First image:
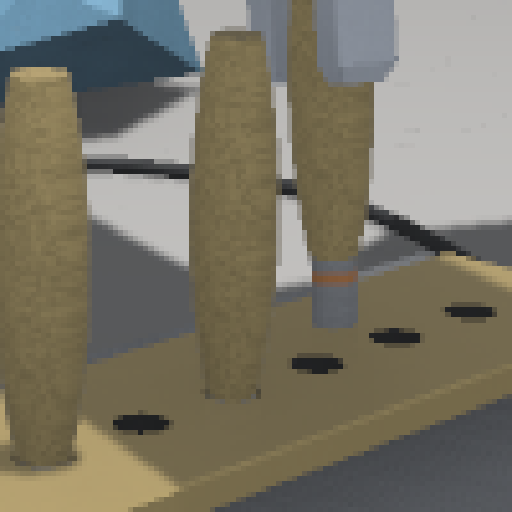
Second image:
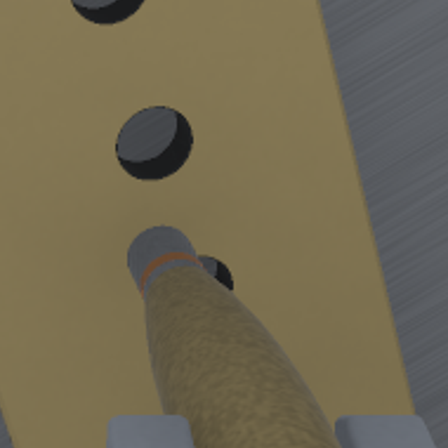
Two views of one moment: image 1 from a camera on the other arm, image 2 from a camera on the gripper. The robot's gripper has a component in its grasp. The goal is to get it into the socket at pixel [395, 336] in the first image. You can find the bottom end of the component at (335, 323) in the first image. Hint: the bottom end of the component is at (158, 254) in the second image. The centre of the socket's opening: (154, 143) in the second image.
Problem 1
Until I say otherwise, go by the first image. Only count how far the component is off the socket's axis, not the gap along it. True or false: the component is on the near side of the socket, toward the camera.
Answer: True
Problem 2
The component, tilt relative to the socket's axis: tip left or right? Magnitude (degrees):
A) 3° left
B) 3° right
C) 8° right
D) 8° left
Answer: B
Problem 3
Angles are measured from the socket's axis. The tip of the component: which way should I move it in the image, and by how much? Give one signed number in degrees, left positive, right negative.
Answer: 3°
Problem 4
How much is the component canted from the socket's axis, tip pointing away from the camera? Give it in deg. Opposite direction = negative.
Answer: -4
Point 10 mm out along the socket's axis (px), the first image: (398, 252)
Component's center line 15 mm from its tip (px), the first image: (332, 191)
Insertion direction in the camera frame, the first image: [-0.02, 0.95, 0.31]
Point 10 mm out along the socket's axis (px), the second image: (195, 195)
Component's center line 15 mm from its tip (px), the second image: (205, 346)
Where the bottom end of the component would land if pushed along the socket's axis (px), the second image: (148, 239)
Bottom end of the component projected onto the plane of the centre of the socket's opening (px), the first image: (334, 346)
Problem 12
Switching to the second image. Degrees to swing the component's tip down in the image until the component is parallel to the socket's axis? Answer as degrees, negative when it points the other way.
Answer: 0
